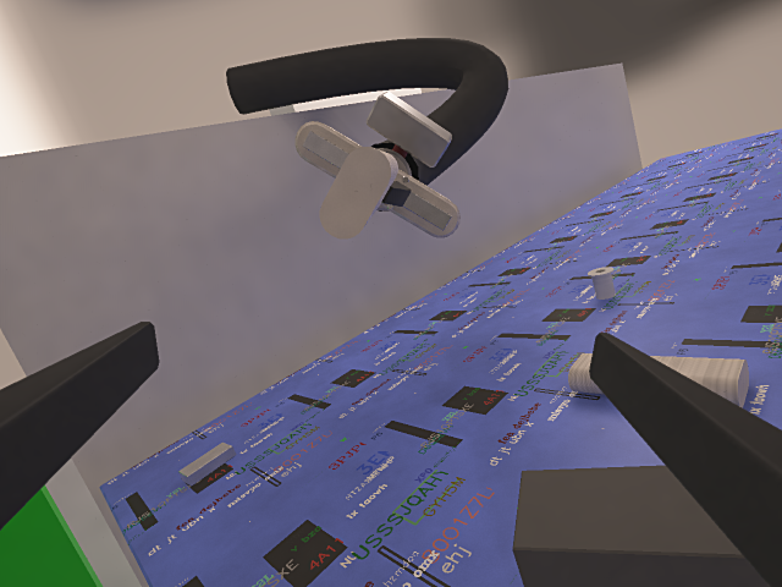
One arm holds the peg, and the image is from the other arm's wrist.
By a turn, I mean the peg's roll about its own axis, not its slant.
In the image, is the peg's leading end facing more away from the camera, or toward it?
Toward
